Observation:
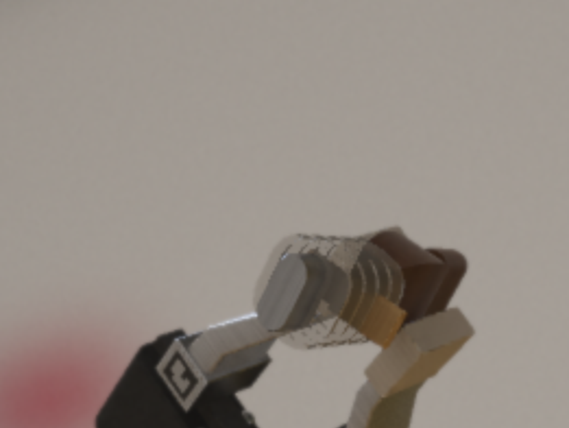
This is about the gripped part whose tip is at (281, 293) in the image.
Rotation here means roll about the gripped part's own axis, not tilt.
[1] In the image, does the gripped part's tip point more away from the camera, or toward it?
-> toward
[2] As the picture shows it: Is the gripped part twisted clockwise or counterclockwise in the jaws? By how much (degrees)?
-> counterclockwise, 19°
